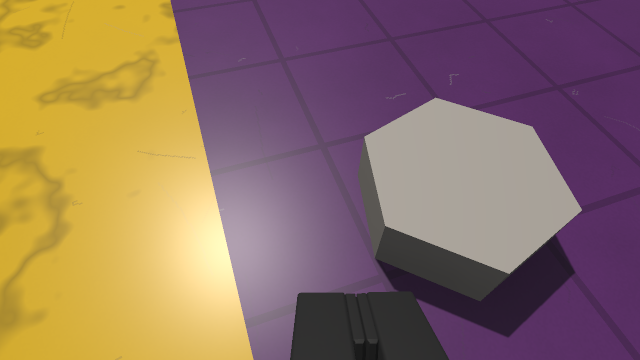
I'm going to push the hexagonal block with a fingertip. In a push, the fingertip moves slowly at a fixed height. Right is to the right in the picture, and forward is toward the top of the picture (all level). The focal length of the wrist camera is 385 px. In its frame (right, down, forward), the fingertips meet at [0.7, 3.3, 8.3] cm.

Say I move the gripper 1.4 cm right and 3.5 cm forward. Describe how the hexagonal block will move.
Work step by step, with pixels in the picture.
The push goes from [354, 333] to [397, 197].
In the picture, it goes mostly up.
The center of mass is at [455, 190]. Projected to the push's height, it's at [458, 185].
The push's line passes left of the center of mass.
Pushing up, left of the center of mass, turns it clockwise.
Answer: It slides, and turns clockwise by about 15° (seen from above).

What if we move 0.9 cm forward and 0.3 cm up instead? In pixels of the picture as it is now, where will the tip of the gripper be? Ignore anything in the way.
[353, 289]

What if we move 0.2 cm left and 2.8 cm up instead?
[357, 284]

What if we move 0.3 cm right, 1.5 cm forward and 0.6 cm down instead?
[359, 277]

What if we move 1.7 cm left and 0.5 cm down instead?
[278, 339]

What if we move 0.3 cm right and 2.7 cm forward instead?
[361, 222]

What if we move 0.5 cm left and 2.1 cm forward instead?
[329, 244]
